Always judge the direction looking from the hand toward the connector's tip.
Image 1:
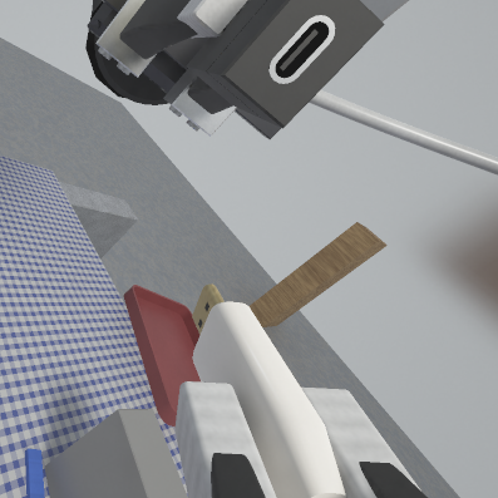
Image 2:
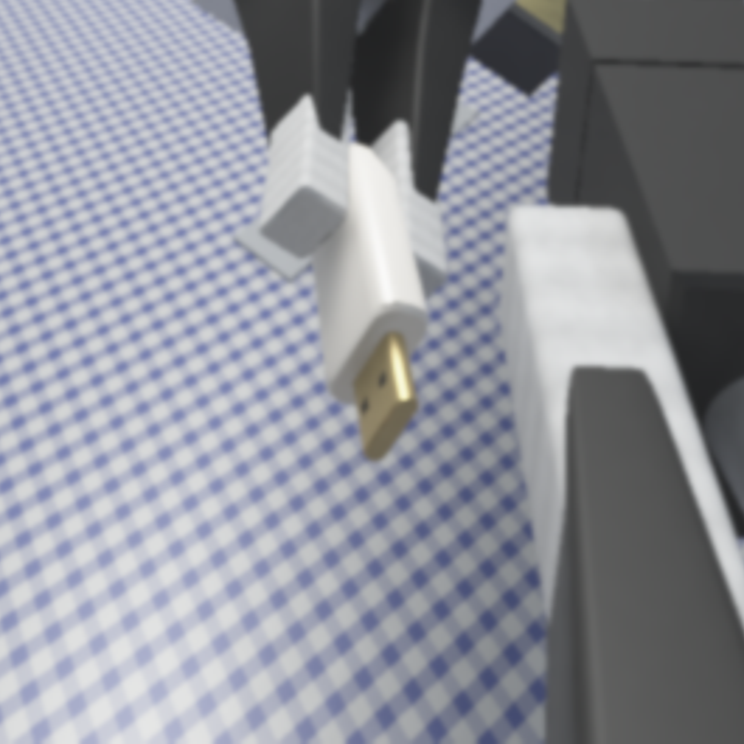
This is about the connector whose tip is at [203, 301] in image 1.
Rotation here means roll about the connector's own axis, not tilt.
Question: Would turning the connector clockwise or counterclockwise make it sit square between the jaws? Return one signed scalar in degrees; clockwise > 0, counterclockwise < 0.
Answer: -10.0

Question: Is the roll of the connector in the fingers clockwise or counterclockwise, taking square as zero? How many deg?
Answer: Clockwise, 10.0°
